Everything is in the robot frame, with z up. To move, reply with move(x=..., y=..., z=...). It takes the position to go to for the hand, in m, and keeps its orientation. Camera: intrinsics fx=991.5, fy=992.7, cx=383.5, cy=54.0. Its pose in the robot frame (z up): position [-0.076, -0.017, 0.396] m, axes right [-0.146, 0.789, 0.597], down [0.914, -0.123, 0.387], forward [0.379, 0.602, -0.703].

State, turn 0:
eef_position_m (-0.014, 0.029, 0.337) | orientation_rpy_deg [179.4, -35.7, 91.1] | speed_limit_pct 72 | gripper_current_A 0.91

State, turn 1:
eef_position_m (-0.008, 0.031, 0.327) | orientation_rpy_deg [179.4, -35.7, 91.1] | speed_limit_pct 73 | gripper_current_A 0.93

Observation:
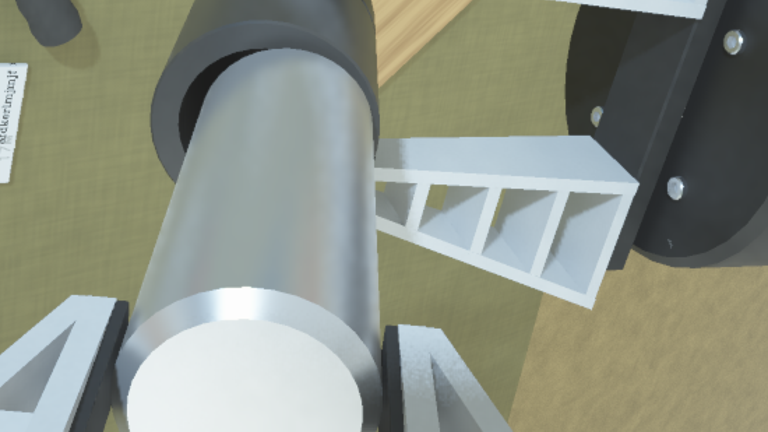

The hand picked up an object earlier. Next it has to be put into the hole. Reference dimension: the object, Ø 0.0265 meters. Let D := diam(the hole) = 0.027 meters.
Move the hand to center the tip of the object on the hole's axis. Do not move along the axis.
move(x=-0.006, y=0.028, z=0.325)
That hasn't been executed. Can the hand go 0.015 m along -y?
move(x=-0.008, y=0.016, z=0.327)
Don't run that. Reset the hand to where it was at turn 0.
move(x=-0.014, y=0.029, z=0.337)
